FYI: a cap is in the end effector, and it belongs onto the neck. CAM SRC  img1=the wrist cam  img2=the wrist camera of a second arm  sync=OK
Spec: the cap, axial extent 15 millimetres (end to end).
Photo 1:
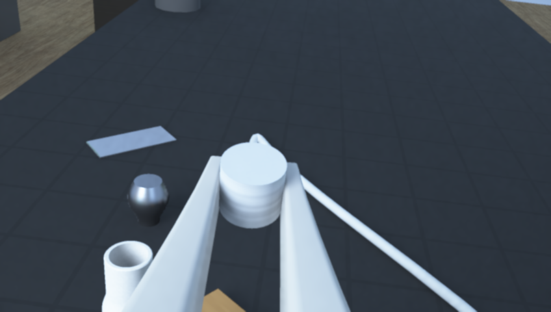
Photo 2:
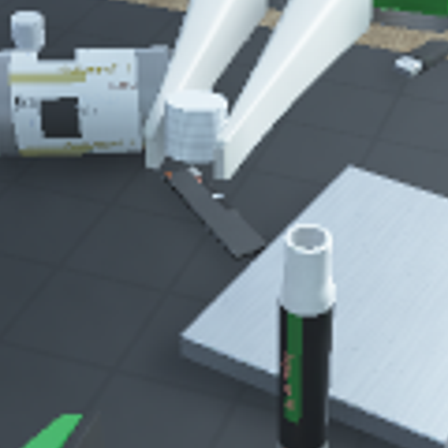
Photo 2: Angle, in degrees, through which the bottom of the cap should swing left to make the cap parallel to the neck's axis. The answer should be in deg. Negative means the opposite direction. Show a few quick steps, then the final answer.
Bottom at [195, 152]
10 mm back along its center line: [195, 118]
If it were straight, that would be at [193, 121]
The difference has a component of 1.8 px right
At about 3.65 px/mm, that's 1.8 / 3.65 = 0.5 mm
Its rear end leans asin(0.5 / 10) = 3° that way, so its bottom points left
Final answer: -3

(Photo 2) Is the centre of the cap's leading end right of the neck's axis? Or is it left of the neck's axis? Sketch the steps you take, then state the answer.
Bottom at [195, 152], neck at [308, 237]
Gap along the axis ≈ 21.8 mm
Pushed straight on, it lands at [198, 215]
Its miss has a component of 109.9 px left
Scale that way ≈ 3.43 px/mm
Offset = 109.9 / 3.43 = 32.0 mm
Final answer: Left

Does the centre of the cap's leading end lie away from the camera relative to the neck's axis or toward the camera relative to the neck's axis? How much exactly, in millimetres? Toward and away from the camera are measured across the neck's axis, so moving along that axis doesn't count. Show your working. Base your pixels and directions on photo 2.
Photo 2: bottom at [195, 152], neck at [308, 237]
Photo 1: bottom at [250, 206], neck at [128, 254]
Let g be the gap along the axis, d the offset away from photo 2's camera, and s the offset to the right in photo 2
s ≈ -32.0 mm
In photo 2 it looks 23.1 mm out along the axis: 0.8 g + 0.6 d + 0.04 s = 23.1
In photo 1 it looks 10.2 mm out along the axis: 0.78 g - 0.62 d - 0.01 s = 10.2
Solving: g = 21.8 mm, d = 11.5 mm
Final answer: 11.5 mm away

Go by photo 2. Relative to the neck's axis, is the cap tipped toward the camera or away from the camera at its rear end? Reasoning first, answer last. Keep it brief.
Bottom at [195, 152]
10 mm back along its center line: [195, 118]
If it were straight, that would be at [193, 121]
The difference has a component of 3.3 px away from the camera
At about 1.87 px/mm, that's 3.3 / 1.87 = 1.8 mm
Its rear end leans asin(1.8 / 10) = 10° that way, so its bottom points toward the camera
Final answer: Away

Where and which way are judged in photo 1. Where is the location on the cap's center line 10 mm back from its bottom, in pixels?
[252, 178]

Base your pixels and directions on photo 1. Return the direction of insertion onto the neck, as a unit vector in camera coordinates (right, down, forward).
[-0.09, 0.88, 0.47]

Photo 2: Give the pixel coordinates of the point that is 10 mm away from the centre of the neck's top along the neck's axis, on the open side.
[309, 209]

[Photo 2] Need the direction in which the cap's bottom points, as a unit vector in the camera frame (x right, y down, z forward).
[-0.10, 0.87, 0.49]

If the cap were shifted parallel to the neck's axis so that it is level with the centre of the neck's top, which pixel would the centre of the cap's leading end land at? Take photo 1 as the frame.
[244, 269]
